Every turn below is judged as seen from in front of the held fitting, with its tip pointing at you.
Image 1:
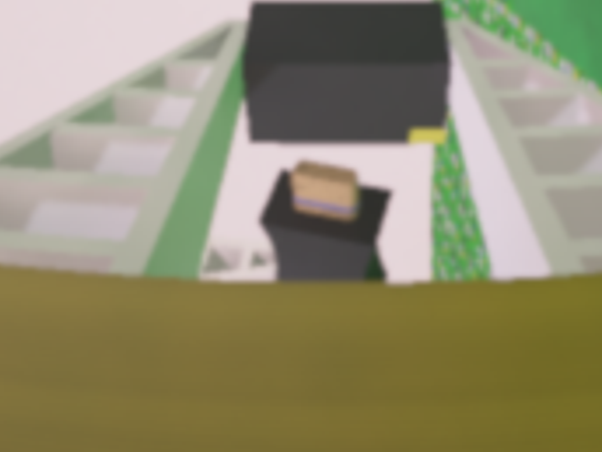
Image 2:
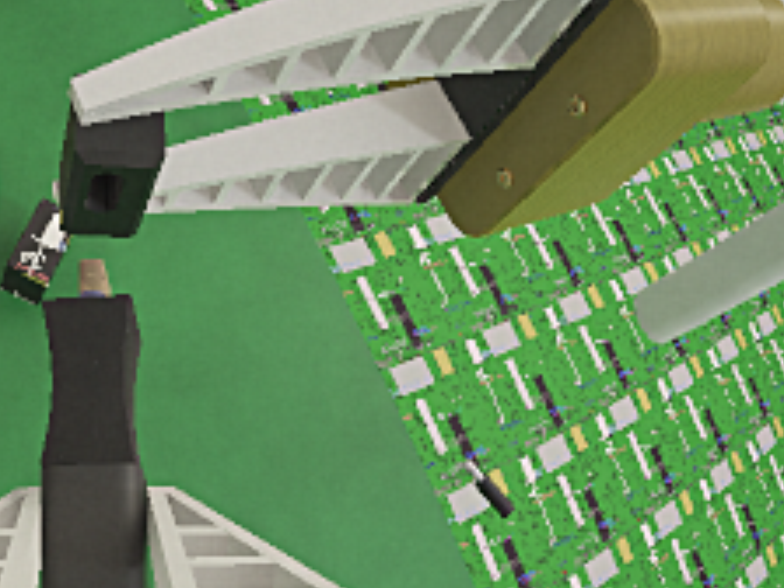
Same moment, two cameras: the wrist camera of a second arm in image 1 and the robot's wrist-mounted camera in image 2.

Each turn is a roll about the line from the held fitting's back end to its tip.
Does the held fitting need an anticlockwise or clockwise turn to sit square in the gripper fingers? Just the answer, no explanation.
Anticlockwise
